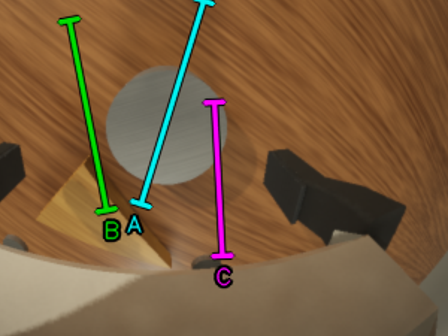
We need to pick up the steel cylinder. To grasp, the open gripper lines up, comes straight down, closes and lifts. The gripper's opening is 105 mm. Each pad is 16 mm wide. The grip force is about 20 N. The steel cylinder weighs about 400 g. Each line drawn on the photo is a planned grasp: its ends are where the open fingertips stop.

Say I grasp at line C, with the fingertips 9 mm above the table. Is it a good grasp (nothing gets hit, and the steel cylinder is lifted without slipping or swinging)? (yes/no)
no
